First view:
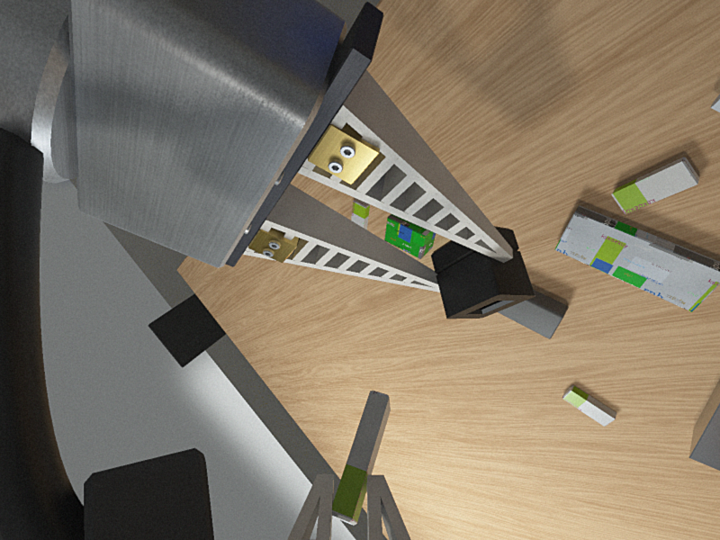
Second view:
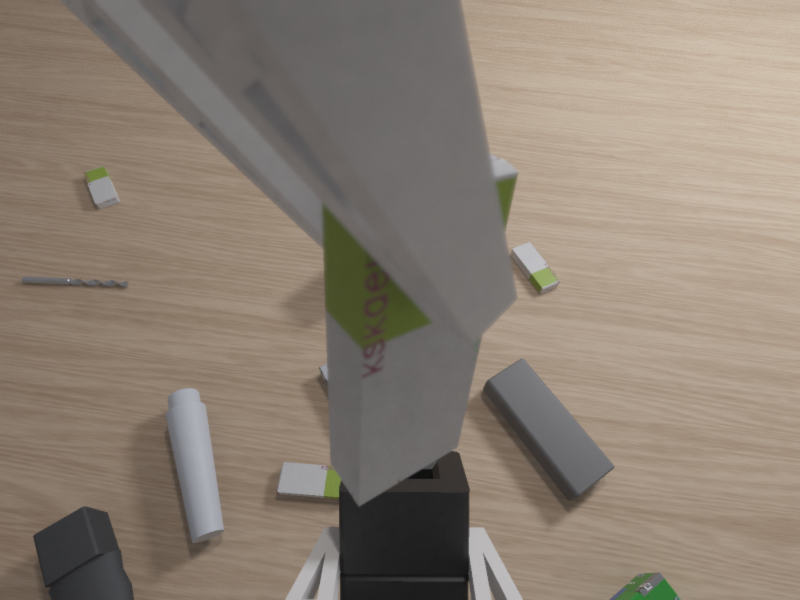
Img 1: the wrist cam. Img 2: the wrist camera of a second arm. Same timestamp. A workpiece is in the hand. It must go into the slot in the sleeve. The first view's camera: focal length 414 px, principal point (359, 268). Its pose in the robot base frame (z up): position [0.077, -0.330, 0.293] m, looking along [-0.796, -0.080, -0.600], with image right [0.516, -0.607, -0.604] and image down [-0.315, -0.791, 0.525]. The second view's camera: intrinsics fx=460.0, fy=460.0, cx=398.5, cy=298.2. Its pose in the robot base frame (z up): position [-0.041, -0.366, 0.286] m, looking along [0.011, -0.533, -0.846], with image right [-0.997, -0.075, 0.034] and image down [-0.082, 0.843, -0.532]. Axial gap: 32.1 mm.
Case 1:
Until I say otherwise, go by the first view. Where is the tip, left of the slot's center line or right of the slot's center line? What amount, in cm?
4.7 cm left
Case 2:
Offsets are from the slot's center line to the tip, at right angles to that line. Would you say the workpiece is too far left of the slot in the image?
Yes
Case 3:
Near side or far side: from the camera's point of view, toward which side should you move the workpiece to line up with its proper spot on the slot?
Far side
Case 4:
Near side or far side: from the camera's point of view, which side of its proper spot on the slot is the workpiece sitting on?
Near side
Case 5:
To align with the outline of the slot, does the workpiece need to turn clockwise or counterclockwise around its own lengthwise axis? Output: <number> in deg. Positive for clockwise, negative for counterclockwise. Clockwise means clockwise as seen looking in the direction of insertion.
37
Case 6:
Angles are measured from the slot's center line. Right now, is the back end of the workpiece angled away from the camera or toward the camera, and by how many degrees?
Toward the camera, 19 degrees
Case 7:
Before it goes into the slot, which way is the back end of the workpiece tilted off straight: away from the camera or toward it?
The back end is tilted 19° toward the camera.
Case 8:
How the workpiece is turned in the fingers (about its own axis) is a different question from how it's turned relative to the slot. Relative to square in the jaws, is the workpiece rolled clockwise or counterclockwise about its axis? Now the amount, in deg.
7° counterclockwise
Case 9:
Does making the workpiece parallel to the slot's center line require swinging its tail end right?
Yes
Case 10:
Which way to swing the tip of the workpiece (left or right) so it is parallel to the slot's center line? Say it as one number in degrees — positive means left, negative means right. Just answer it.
25
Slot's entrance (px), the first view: (489, 307)
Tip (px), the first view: (381, 398)
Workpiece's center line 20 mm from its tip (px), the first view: (361, 461)
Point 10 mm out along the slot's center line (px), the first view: (496, 329)
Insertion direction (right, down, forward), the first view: [-0.17, -0.92, 0.36]
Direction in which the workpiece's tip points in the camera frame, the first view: [0.33, -0.79, 0.52]
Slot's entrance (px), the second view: (404, 469)
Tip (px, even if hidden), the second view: (395, 458)
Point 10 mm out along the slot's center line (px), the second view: (404, 433)
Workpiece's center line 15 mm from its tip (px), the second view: (404, 368)
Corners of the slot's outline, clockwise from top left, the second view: (376, 463), (432, 463), (433, 476), (374, 475)
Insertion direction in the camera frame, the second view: [0.00, 1.00, 0.08]
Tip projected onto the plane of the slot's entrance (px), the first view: (364, 306)
